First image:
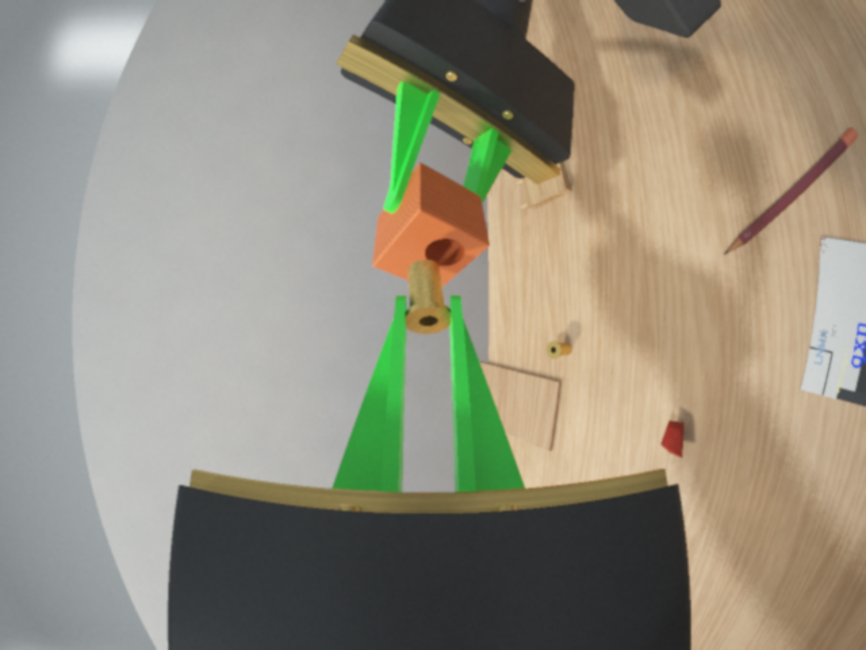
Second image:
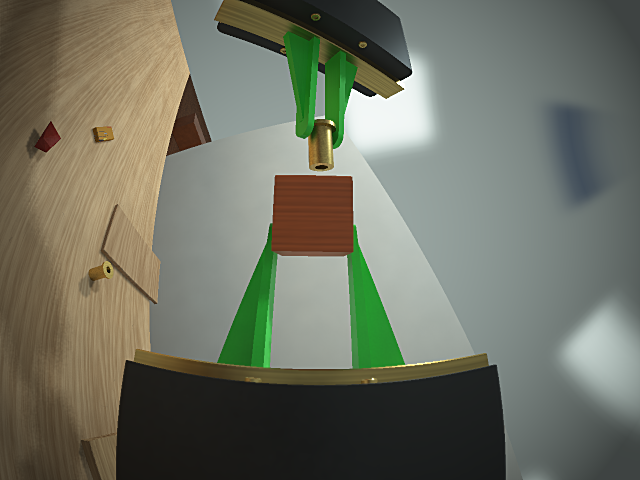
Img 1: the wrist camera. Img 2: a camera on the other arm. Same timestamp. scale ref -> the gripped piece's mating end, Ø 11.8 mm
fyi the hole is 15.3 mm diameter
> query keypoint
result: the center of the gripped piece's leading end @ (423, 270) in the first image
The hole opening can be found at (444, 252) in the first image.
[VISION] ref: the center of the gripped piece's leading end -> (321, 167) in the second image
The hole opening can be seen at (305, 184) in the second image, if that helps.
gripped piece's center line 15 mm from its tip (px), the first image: (426, 304)
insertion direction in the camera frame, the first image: [-0.02, -0.83, 0.56]
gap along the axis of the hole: 9.8 mm
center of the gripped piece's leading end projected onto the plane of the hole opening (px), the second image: (321, 187)
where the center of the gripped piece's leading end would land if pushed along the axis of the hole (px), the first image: (423, 251)
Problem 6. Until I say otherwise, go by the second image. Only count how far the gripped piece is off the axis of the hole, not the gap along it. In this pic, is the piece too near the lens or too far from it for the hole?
Too far
